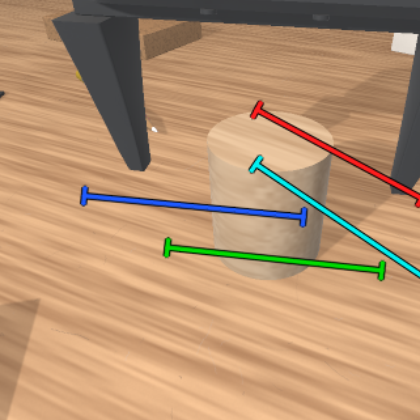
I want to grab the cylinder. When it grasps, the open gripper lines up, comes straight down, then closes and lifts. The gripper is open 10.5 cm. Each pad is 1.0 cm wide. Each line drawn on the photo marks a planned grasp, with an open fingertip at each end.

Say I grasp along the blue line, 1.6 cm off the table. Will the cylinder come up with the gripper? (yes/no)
no
